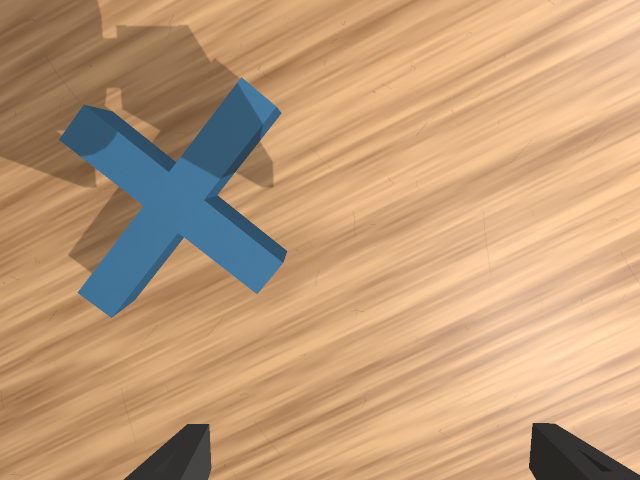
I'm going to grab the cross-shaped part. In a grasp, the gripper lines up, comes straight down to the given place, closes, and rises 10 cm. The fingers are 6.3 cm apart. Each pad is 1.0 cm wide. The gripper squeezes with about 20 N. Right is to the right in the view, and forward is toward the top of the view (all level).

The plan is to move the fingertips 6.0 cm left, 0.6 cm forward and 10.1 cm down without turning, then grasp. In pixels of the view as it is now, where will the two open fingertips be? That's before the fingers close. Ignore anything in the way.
(119, 282) and (273, 282)

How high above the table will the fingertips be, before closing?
1.0 cm

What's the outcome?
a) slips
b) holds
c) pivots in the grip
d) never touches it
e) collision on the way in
e
